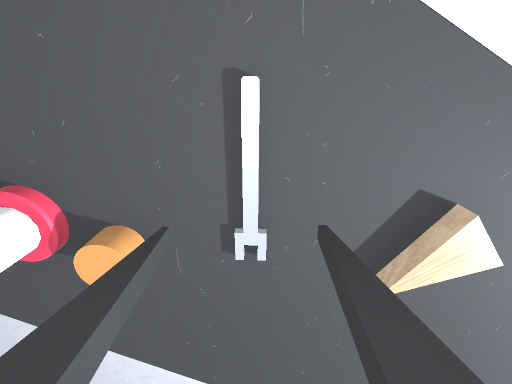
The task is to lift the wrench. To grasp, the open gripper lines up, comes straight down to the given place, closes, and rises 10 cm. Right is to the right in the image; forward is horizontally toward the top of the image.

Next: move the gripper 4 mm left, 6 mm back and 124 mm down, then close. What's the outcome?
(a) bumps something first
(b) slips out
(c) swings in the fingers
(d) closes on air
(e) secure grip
d
